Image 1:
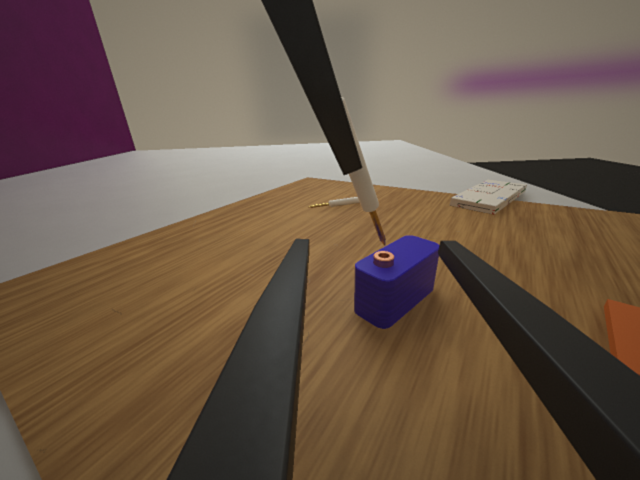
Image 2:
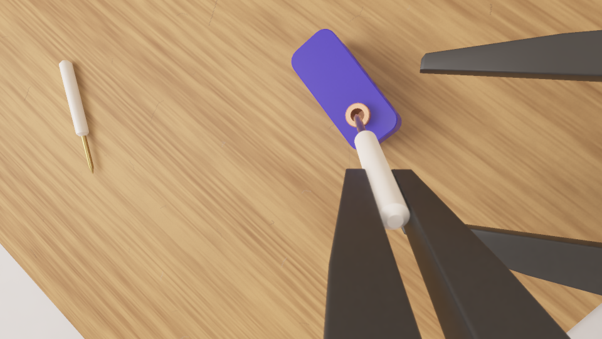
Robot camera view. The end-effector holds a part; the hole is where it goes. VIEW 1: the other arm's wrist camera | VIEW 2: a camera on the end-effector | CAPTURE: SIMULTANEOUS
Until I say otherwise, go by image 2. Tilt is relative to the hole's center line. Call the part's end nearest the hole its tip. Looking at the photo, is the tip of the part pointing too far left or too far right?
It's pointing too far left.

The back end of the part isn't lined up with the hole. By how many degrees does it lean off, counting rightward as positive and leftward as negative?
+16°

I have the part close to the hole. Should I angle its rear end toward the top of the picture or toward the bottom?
Top
